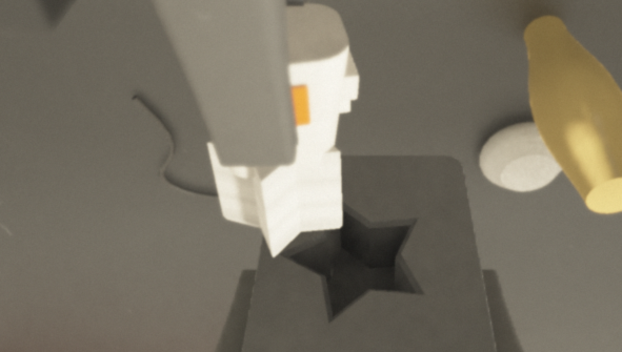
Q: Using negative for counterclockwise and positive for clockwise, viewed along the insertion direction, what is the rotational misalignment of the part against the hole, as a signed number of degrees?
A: -13°

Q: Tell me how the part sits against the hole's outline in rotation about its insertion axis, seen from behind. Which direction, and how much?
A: Counterclockwise, 13 degrees

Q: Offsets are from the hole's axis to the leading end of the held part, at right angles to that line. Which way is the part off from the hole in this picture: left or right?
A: left

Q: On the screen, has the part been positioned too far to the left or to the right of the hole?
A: It has been positioned too far to the left.
